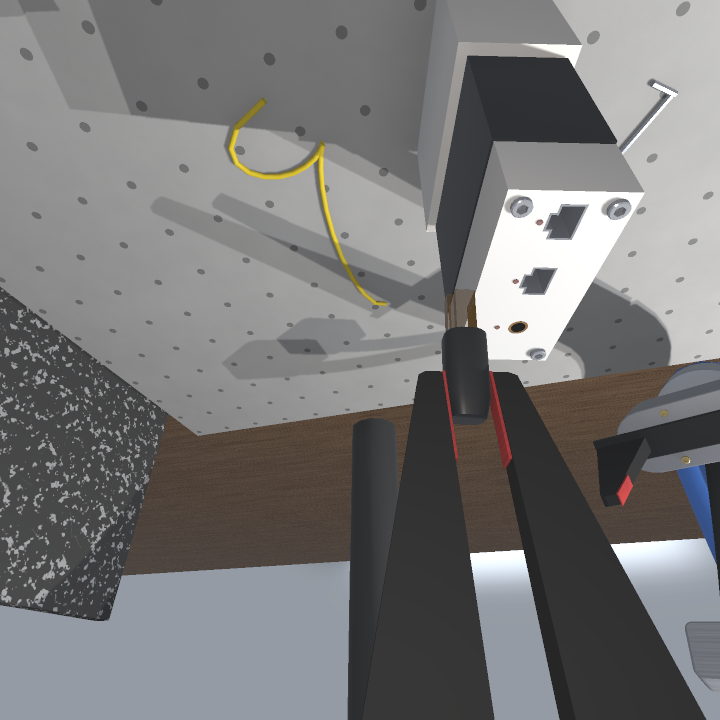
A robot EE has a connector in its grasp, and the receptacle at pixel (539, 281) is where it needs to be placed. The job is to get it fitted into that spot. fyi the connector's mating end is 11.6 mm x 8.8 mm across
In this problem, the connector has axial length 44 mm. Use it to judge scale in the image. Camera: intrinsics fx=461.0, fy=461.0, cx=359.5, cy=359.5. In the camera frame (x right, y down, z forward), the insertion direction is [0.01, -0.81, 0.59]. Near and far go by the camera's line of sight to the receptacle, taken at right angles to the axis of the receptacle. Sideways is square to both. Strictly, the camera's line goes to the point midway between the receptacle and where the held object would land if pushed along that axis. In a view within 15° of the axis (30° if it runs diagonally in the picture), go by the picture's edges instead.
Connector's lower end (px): [461, 298]
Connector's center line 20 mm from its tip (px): [464, 349]
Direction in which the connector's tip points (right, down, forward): [0.04, -0.91, 0.41]
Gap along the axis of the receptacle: 9 mm
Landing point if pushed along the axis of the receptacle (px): [458, 279]
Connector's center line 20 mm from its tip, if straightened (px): [468, 343]

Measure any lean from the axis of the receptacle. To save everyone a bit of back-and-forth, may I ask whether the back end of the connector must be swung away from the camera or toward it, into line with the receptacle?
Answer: Toward

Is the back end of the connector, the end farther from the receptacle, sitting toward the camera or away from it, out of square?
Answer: Away from it

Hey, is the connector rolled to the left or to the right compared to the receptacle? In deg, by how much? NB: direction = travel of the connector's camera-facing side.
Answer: 0.0 degrees

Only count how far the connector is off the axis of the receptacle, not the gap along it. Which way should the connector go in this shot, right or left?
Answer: It should go right.

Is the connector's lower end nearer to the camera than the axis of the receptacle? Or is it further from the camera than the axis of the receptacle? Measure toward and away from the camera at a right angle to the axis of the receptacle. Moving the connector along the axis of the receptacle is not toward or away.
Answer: Nearer

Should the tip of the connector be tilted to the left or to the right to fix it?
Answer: The tip should be tilted to the left.

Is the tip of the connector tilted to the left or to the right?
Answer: The tip is tilted to the right.
